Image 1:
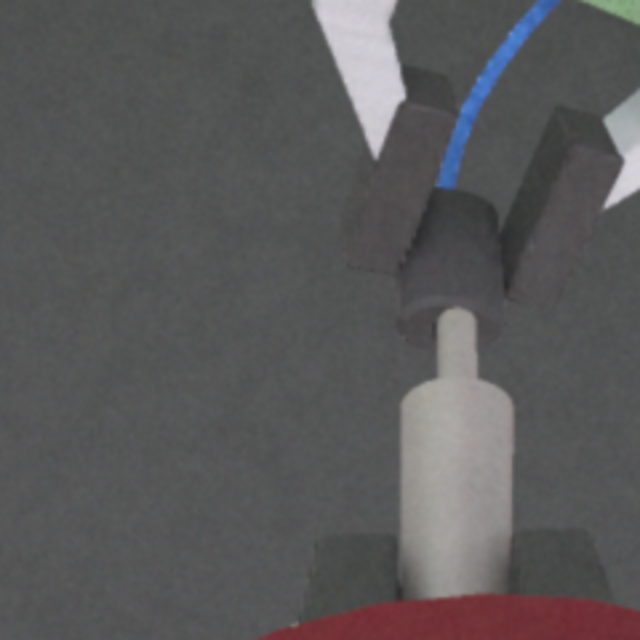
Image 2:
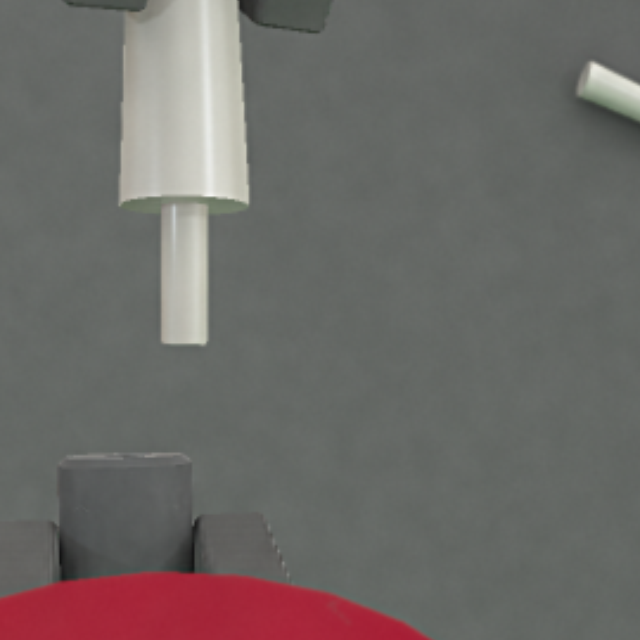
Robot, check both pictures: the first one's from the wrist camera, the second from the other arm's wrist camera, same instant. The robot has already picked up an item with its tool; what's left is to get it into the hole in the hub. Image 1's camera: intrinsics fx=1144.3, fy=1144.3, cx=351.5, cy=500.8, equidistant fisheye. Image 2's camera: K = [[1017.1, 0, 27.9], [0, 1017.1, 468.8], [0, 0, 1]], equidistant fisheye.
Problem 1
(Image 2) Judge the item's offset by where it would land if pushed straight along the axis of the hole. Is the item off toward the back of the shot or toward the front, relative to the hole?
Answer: Toward the front
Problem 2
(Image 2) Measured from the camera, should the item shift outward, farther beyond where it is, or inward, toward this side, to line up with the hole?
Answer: Outward
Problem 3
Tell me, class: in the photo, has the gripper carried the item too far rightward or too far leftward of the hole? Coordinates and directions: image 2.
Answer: It has carried it too far rightward.
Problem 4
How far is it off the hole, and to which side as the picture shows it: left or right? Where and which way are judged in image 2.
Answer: 7 mm to the right
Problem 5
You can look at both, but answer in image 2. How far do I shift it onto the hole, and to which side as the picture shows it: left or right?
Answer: 7 mm to the left
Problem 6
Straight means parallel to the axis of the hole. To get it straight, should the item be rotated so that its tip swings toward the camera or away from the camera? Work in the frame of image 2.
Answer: Toward the camera
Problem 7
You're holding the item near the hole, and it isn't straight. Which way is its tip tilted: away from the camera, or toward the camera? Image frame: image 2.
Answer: away
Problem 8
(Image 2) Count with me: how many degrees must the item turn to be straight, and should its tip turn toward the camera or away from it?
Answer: 2 degrees, toward the camera.
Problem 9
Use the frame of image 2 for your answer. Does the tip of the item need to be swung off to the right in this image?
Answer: Yes.
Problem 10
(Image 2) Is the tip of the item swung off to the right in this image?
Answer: No.
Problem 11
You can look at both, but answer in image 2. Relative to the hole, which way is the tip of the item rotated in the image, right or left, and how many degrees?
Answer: Left, 3 degrees
